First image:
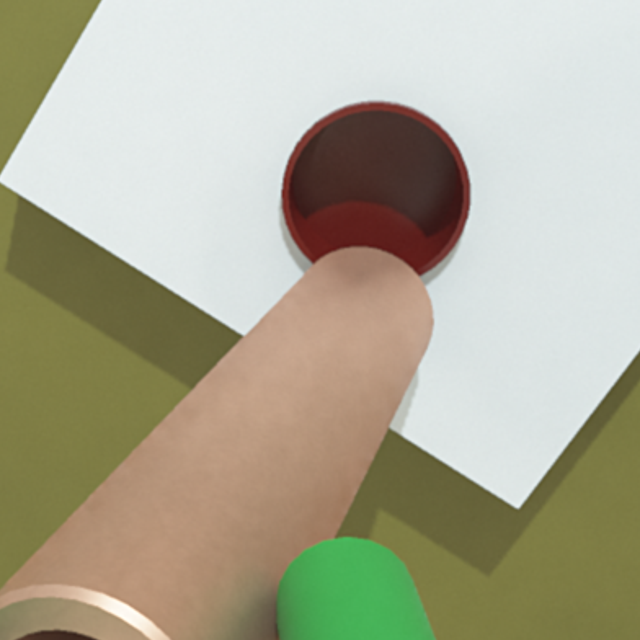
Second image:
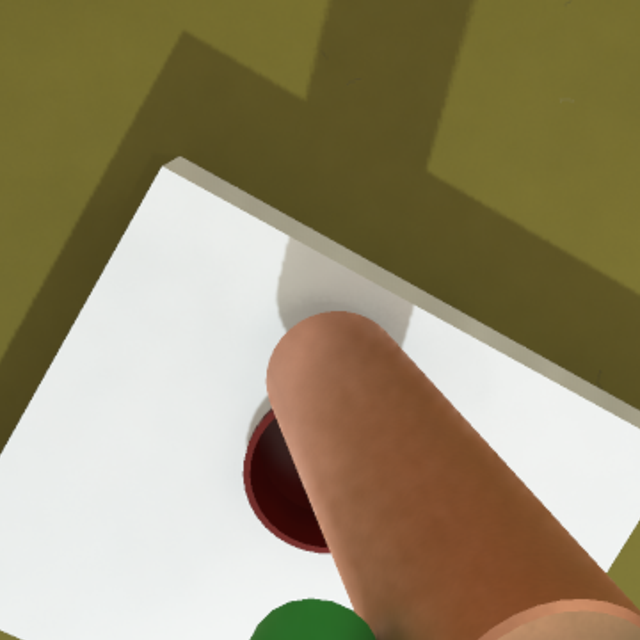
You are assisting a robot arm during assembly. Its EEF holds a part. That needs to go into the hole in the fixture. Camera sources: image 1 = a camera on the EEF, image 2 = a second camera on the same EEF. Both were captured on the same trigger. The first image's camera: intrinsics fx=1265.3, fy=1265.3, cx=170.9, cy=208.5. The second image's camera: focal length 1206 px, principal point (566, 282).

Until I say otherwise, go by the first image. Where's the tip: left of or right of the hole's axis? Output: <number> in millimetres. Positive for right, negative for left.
-1.6

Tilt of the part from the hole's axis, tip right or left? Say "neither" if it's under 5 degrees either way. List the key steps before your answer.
Tip at (362, 316)
50 mm back along its center line: (292, 415)
If it were straight, that would be at (364, 420)
The difference has a component of 72.2 px left
At about 7.28 px/mm, that's 72.2 / 7.28 = 9.9 mm
Its rear end leans asin(9.9 / 50) = 11° that way, so its tip points right
Answer: right

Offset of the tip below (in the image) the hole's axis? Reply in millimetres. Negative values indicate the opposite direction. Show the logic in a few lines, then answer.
Tip at (362, 316), hole at (375, 196)
Gap along the axis ≈ 5.3 mm
Pushed straight in, it lands at (362, 307)
Its miss has a component of 111.5 px down in the image
Scale that way ≈ 5.45 px/mm
Offset = 111.5 / 5.45 = 20.5 mm
Answer: 20.5

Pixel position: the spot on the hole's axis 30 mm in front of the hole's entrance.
(378, 234)

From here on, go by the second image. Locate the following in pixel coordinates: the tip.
(335, 377)

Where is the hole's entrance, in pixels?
(331, 472)

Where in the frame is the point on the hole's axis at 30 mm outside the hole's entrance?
(323, 535)

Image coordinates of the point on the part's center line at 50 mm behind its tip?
(390, 464)

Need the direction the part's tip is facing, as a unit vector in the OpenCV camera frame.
[-0.34, -0.18, 0.92]

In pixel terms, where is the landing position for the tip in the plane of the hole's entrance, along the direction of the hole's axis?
(336, 369)
